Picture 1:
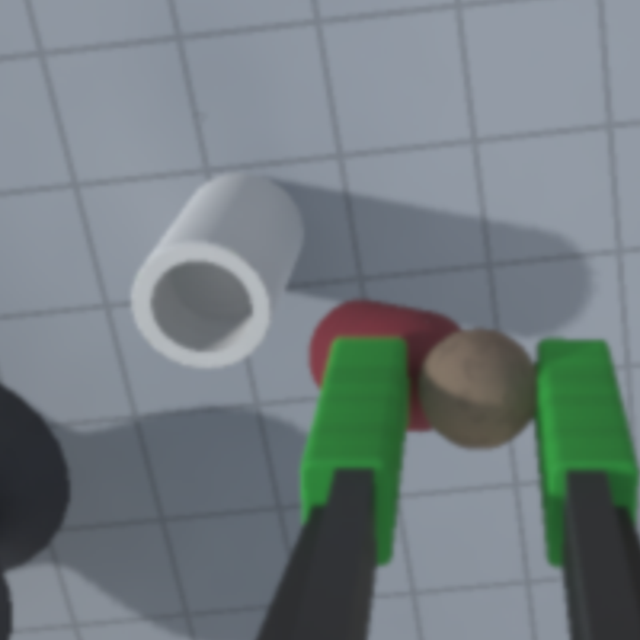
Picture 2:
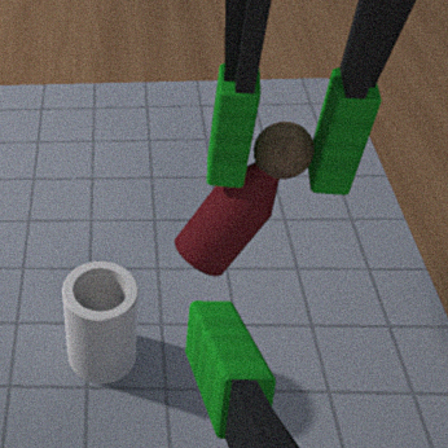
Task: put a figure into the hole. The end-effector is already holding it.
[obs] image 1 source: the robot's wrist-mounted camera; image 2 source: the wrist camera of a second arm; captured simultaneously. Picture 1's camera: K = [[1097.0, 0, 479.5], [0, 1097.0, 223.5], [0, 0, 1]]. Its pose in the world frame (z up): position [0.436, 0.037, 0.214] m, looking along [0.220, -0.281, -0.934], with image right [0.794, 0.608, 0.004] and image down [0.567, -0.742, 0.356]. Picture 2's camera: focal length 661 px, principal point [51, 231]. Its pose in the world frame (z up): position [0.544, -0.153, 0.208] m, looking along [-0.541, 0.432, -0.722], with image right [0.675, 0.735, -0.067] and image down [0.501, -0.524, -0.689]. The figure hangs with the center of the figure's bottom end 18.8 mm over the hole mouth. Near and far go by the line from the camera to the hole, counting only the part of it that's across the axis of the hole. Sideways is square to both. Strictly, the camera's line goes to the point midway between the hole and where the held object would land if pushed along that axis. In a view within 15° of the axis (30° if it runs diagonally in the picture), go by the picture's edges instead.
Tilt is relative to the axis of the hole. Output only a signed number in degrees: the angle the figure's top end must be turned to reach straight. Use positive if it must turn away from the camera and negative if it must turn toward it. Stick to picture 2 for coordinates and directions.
-19
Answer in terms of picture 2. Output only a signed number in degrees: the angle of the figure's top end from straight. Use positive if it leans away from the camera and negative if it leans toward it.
19
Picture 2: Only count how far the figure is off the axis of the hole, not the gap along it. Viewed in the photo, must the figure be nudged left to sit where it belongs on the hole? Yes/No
Yes
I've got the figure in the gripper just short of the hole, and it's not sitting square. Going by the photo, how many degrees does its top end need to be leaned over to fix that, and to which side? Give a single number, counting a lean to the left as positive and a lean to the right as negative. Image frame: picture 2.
30°
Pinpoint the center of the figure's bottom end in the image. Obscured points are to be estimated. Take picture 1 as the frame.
[358, 352]
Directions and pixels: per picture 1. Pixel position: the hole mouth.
[201, 307]
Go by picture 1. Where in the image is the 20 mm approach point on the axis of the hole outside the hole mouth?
[172, 360]
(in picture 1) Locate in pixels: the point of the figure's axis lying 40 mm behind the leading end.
[480, 389]
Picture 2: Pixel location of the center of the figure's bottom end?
[198, 256]
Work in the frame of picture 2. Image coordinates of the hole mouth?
[100, 289]
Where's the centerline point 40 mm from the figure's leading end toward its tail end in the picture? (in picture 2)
[283, 149]
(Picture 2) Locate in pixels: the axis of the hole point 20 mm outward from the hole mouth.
[99, 248]
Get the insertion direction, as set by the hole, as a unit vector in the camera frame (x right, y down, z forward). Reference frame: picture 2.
[0.07, 0.69, 0.72]
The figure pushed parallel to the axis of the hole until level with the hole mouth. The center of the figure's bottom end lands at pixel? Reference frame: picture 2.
[192, 295]
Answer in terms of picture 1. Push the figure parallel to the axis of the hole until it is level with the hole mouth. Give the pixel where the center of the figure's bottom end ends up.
[368, 302]
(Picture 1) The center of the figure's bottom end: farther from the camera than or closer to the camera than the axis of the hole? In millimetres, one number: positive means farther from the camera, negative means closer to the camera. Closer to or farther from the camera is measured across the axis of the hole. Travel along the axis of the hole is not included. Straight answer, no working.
-11.9
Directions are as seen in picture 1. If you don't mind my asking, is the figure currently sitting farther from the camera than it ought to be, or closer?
closer
